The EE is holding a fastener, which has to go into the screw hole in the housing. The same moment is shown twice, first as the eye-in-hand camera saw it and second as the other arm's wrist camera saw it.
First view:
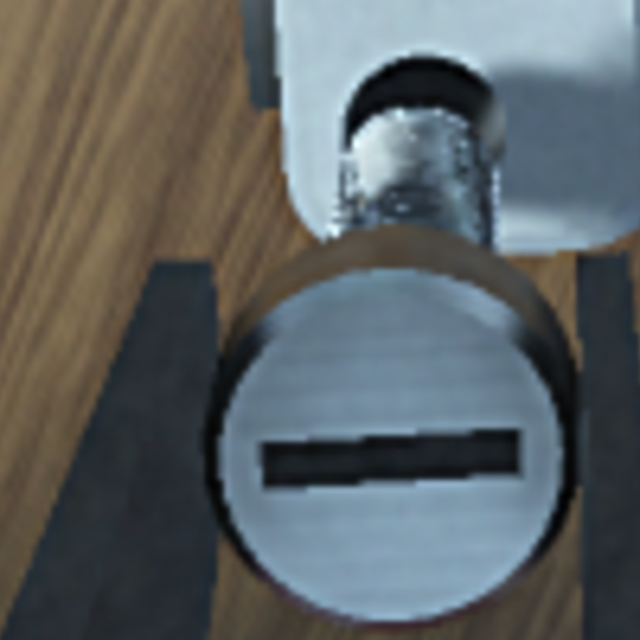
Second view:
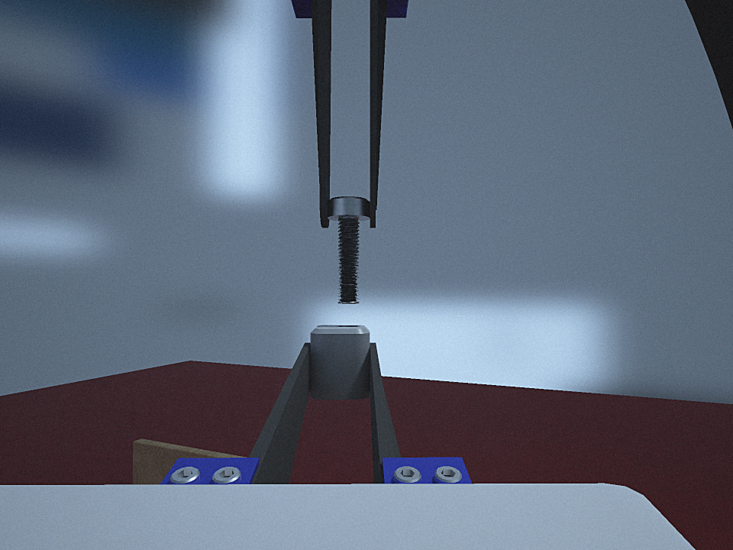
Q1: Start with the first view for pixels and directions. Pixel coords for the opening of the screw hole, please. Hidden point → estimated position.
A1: (424, 134)
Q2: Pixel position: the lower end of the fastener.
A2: (419, 181)
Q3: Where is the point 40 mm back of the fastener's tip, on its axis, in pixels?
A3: (395, 414)
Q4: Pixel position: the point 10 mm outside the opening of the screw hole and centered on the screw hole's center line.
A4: (419, 181)
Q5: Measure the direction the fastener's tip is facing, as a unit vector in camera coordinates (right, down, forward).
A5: [-0.03, -0.15, 0.99]
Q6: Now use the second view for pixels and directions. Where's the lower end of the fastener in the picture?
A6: (348, 303)
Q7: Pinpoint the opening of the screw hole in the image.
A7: (348, 326)
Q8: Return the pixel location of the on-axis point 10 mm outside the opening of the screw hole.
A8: (348, 303)
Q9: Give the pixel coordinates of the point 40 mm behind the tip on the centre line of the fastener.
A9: (348, 213)
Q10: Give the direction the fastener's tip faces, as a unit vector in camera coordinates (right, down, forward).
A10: [0.00, 1.00, -0.02]
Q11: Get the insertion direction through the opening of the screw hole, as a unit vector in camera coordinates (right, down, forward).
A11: [0.00, 1.00, -0.02]
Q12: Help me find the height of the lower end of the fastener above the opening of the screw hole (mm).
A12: 10.0 mm
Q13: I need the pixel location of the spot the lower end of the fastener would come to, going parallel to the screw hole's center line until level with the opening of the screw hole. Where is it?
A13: (348, 326)
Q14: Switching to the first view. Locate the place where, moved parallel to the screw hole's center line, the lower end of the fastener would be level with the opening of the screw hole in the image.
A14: (424, 134)
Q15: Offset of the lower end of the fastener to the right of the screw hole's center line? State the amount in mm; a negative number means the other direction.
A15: 0.0
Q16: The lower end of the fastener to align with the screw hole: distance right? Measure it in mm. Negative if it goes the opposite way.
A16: 0.0
